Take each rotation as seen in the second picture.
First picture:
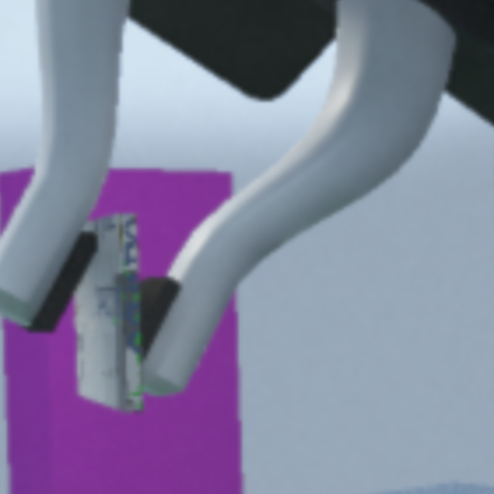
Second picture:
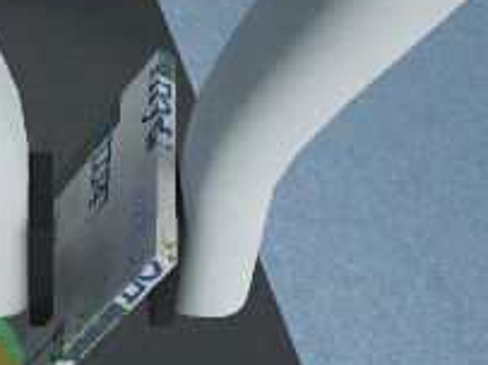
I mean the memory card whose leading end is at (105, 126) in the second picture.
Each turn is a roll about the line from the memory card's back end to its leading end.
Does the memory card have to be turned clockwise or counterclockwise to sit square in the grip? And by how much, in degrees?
counterclockwise, 31°
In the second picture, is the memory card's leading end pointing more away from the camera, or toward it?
away
